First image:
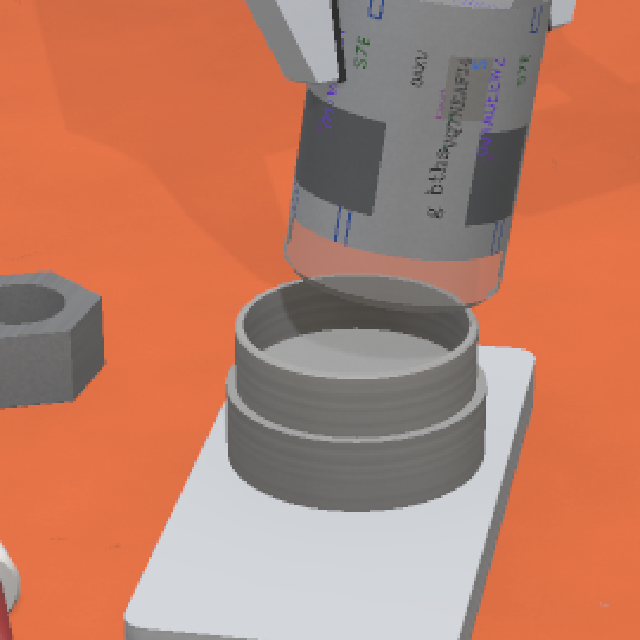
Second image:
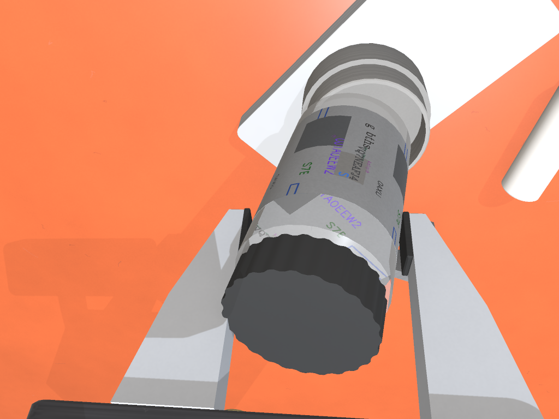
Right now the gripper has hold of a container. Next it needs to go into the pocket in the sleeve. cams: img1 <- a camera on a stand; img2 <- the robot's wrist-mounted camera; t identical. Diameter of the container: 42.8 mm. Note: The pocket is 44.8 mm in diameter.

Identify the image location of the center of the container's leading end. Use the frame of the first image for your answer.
(390, 277)
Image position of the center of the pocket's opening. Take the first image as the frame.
(356, 323)
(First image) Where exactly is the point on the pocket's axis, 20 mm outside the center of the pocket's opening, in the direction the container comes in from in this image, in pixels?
(357, 228)
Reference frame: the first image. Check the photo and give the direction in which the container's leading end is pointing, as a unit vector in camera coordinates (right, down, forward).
[-0.14, 0.88, 0.46]
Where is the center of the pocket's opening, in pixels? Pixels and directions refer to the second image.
(366, 137)
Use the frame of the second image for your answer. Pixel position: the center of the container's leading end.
(351, 143)
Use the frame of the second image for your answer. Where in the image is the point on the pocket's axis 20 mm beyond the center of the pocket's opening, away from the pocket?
(369, 166)
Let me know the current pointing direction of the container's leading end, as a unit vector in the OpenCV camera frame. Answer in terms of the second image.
[0.26, -0.64, 0.72]
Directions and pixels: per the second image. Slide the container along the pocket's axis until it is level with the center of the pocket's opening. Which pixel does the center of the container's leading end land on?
(351, 130)
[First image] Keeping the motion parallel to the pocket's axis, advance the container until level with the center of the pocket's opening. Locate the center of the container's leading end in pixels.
(390, 321)
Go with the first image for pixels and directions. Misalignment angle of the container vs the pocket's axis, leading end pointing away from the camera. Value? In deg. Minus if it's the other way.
-6
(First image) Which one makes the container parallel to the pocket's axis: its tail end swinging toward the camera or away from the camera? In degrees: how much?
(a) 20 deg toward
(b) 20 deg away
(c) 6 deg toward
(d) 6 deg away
c
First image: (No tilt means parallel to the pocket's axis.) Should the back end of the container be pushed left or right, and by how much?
Left, 8°
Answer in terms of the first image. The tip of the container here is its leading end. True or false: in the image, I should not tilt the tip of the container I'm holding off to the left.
True
